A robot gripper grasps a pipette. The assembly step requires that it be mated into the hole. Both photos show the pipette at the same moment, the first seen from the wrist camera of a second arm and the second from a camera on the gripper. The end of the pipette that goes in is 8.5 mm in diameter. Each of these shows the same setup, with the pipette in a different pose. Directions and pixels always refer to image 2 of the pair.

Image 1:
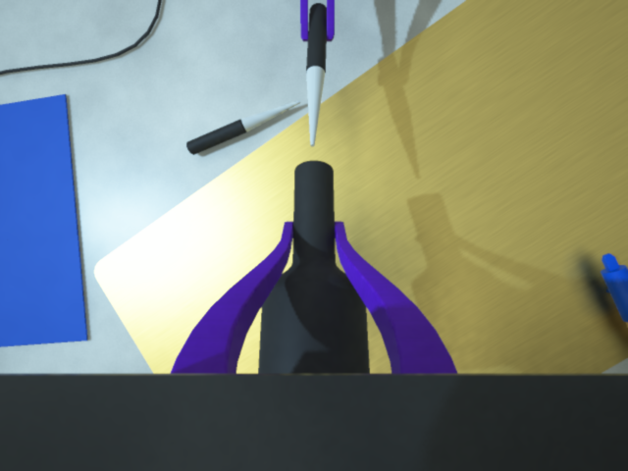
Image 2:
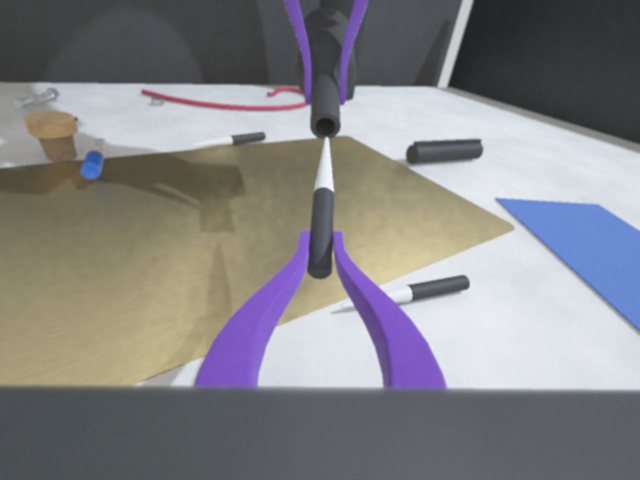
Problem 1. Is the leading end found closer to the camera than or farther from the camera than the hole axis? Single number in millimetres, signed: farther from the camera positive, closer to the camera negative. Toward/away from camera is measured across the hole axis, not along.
-1
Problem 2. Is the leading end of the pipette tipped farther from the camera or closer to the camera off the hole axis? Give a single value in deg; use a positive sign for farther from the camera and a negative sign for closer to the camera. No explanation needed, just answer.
+2
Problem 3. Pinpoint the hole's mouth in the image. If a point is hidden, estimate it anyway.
(325, 127)
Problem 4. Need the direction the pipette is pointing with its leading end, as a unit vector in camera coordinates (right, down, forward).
[0.04, -0.79, 0.61]

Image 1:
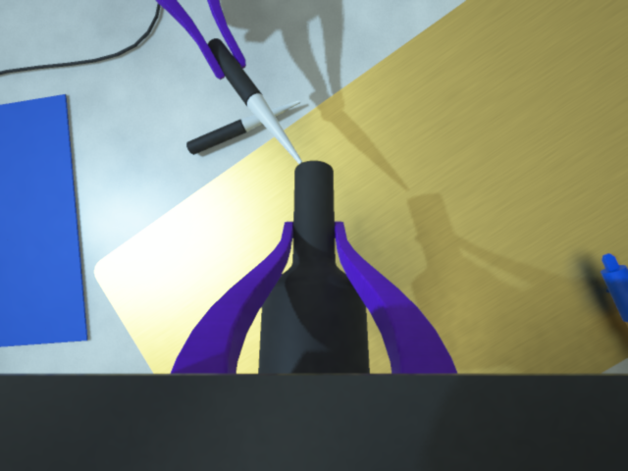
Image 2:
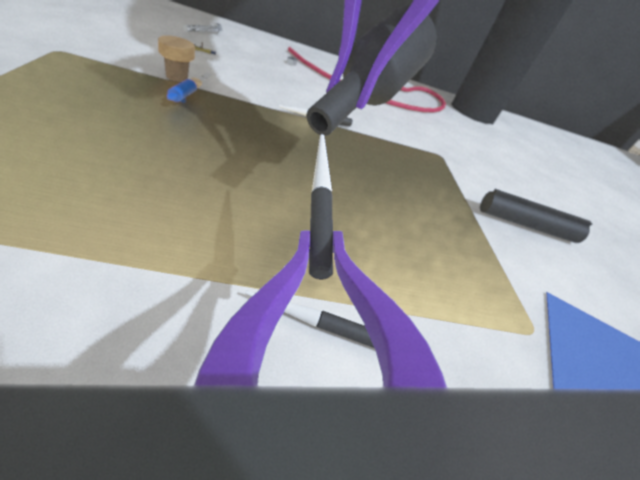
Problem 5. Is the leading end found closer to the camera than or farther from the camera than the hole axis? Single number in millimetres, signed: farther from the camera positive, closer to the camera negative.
-1
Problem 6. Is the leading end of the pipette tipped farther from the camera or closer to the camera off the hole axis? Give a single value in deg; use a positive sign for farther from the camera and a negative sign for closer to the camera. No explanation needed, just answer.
+23
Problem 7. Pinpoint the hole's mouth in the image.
(318, 122)
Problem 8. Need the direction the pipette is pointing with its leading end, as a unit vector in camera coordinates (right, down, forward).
[0.01, -0.81, 0.58]

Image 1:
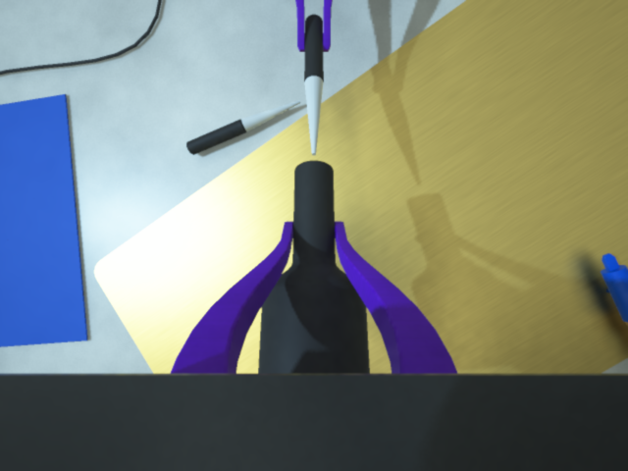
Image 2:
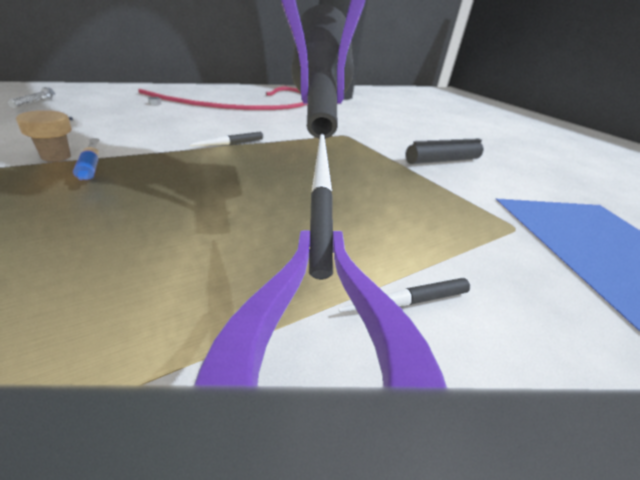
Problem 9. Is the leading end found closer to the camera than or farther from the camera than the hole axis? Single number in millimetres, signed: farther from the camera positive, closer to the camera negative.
0
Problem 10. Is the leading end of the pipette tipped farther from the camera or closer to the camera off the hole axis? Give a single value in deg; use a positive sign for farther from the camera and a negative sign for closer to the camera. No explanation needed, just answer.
0
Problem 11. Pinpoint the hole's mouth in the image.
(322, 126)
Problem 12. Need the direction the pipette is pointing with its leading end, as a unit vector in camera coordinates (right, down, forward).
[0.01, -0.81, 0.58]
